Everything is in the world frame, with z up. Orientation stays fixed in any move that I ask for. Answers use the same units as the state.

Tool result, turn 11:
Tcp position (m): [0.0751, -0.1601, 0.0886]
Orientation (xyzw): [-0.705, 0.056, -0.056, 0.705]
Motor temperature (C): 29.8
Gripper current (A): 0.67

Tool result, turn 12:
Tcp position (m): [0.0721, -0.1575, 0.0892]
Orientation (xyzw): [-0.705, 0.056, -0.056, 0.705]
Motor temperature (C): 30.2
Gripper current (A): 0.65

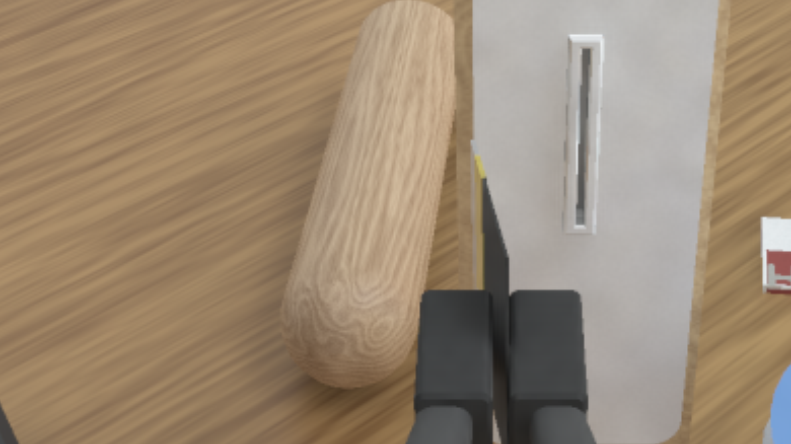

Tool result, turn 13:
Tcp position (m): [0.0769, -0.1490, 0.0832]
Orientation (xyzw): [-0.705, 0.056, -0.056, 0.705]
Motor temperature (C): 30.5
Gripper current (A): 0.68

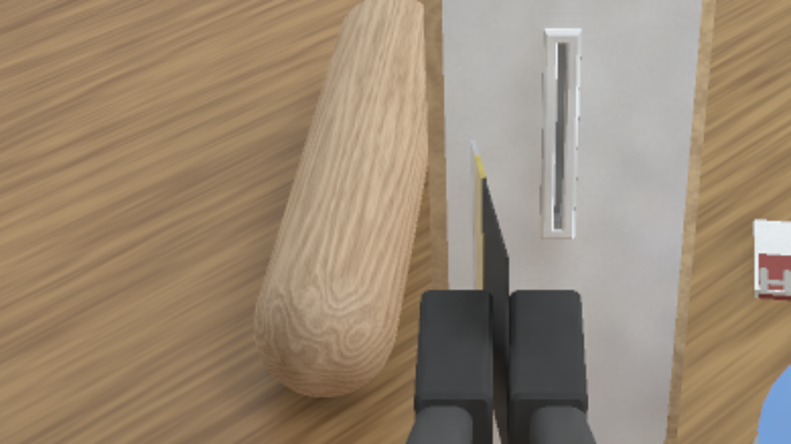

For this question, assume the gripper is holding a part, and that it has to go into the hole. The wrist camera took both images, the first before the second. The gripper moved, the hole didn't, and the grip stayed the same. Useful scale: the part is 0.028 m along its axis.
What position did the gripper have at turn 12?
[0.0721, -0.1575, 0.0892]

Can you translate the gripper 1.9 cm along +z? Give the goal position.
[0.0769, -0.1490, 0.1022]
